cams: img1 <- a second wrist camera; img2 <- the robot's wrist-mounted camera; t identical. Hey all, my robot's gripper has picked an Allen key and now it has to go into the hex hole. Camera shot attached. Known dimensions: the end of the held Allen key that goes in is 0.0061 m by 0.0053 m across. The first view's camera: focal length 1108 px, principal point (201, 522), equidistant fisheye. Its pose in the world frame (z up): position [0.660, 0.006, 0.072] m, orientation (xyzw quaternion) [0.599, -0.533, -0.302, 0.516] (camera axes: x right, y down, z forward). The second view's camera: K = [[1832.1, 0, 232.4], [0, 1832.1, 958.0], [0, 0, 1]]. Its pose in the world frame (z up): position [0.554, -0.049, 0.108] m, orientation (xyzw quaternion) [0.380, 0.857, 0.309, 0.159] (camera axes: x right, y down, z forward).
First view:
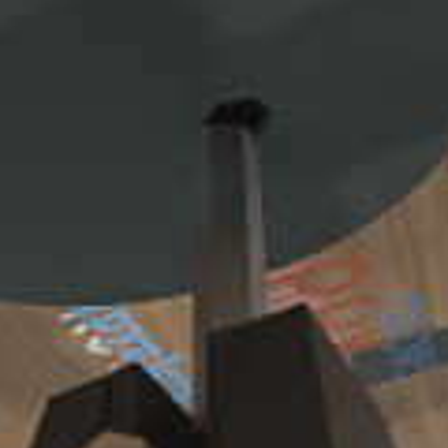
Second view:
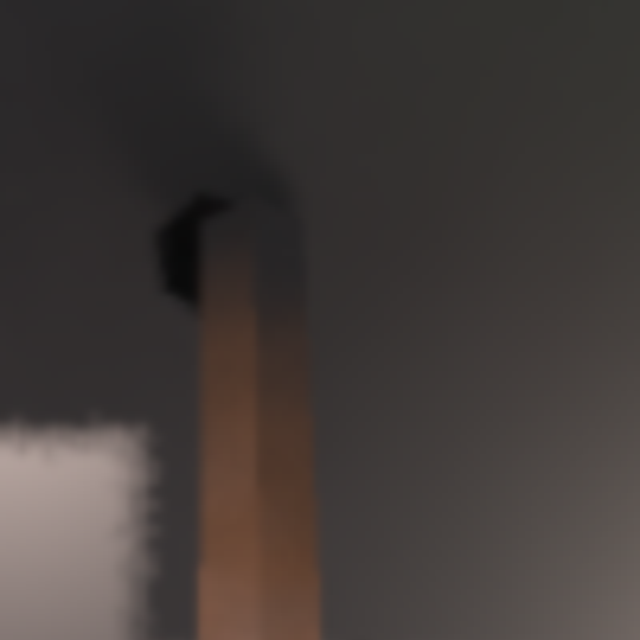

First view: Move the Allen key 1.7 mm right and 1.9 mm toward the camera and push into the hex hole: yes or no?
No. Tilt the Allen key's tail end 7.4° right and 16.4° away from the camera, pivoting on its tip. Roll it 5.9° counterclockwise, as seen from its tail end. Then make that move, and slide it straight in.
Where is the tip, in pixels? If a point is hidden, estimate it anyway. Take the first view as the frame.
(225, 144)
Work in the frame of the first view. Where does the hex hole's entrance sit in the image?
(238, 120)
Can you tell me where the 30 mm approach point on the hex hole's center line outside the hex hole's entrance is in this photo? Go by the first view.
(313, 413)
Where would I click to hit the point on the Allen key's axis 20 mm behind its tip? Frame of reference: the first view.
(230, 298)
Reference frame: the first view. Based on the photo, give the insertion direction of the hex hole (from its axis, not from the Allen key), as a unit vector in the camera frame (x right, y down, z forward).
[-0.19, -0.94, 0.29]
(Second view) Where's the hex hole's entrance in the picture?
(211, 259)
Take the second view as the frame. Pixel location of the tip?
(253, 242)
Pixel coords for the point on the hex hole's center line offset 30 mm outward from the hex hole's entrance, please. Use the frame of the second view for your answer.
(176, 525)
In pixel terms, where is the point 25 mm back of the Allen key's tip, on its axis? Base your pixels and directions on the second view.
(259, 601)
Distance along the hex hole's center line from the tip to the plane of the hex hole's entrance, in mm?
1.0 mm
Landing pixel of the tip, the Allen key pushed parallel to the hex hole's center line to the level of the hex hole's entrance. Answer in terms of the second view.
(253, 235)
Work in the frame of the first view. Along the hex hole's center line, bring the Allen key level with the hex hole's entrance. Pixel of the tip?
(223, 136)
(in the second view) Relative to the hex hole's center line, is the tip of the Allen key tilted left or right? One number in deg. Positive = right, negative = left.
-4.4
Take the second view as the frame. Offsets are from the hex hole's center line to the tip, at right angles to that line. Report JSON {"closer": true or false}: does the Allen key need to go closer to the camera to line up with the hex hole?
{"closer": false}
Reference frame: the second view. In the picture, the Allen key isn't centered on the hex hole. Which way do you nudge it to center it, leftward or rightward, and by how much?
Leftward, 2.1 mm
